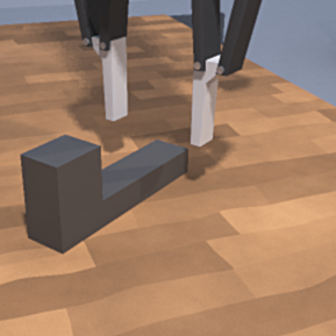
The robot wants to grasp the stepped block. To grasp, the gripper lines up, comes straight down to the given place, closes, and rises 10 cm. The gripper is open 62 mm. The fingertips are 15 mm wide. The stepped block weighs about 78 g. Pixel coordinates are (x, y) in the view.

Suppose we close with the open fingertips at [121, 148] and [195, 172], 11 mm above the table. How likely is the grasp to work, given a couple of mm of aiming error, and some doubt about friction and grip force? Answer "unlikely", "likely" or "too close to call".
likely
